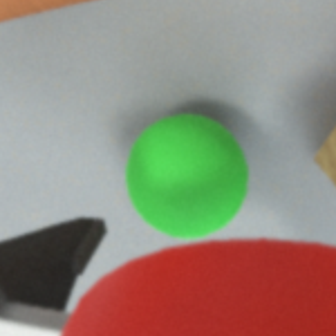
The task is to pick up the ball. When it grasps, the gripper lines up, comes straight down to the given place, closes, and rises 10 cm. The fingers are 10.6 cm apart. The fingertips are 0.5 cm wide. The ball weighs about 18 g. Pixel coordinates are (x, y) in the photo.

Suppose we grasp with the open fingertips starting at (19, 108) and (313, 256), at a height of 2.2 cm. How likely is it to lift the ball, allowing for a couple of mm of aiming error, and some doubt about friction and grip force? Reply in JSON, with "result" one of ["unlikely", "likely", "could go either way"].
{"result": "likely"}
